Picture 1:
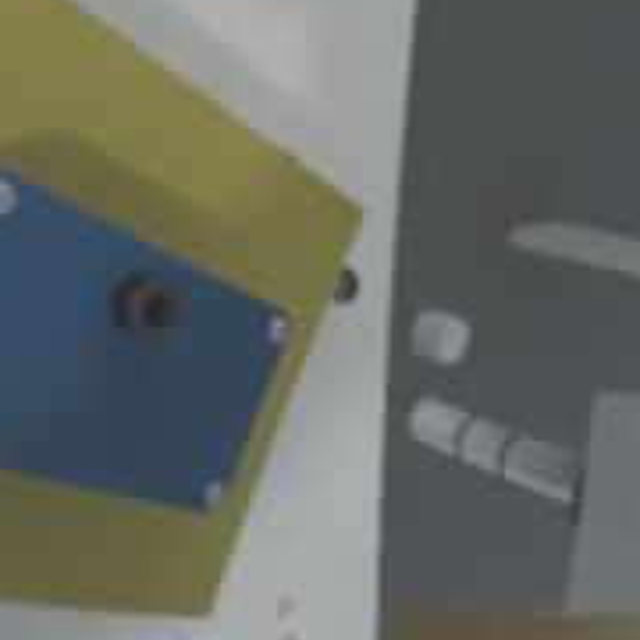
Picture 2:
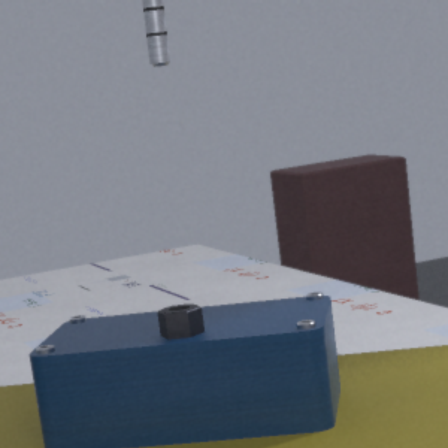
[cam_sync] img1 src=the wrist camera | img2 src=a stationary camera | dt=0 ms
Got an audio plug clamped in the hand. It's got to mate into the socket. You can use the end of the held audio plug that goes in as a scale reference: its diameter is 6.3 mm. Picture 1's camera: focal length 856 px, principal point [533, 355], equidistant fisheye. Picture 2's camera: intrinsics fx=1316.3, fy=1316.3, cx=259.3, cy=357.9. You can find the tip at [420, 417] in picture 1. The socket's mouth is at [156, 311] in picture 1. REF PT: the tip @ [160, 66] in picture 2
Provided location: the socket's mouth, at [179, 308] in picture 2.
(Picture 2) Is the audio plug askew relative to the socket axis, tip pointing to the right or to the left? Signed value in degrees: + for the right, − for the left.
-1.0
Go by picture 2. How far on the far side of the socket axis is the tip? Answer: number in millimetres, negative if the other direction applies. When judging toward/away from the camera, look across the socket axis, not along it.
-1
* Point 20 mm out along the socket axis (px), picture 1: [212, 335]
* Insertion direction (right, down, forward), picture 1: [-0.84, -0.26, 0.48]
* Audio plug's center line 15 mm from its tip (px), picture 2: [154, 15]
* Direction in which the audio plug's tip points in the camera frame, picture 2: [0.10, 0.97, 0.21]
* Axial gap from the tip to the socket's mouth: 76 mm
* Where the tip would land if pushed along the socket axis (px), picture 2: [192, 307]
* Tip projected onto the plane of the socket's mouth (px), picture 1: [141, 304]
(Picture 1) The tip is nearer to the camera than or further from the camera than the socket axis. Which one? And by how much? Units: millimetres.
Nearer, 4 mm
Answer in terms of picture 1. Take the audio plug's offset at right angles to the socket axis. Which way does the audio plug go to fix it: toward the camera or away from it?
Away from the camera, 4 mm.
